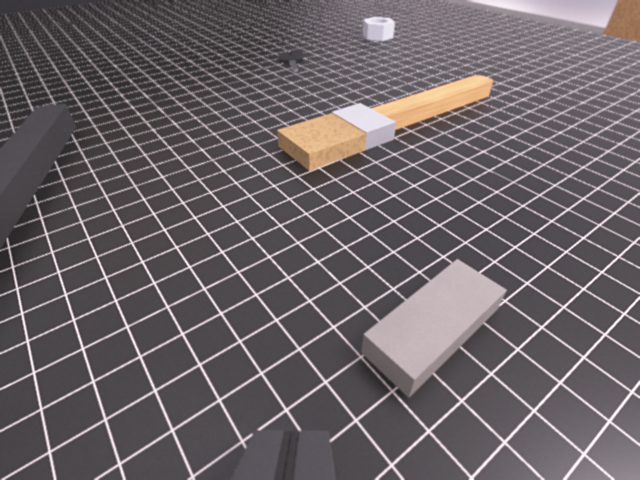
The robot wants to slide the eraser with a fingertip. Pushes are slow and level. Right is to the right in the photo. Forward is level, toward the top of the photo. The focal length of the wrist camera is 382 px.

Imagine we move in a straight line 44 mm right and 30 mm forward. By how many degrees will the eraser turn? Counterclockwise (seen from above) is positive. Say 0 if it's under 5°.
17
